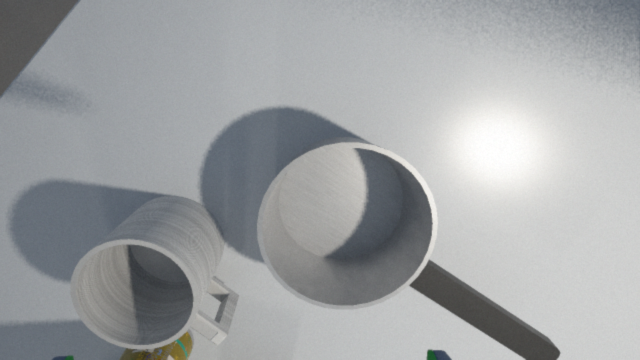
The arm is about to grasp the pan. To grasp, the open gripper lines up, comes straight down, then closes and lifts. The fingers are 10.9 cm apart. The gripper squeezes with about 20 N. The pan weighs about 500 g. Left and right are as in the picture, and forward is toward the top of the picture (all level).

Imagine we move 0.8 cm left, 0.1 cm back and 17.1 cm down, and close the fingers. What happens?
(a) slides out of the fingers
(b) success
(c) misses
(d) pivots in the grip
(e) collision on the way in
d

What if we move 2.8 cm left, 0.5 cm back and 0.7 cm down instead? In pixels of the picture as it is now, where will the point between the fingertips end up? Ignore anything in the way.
[172, 357]

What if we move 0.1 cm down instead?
[253, 356]

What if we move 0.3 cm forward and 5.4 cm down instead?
[268, 264]

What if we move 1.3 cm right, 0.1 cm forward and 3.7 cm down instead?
[296, 290]

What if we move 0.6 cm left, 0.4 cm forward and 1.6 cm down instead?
[240, 316]
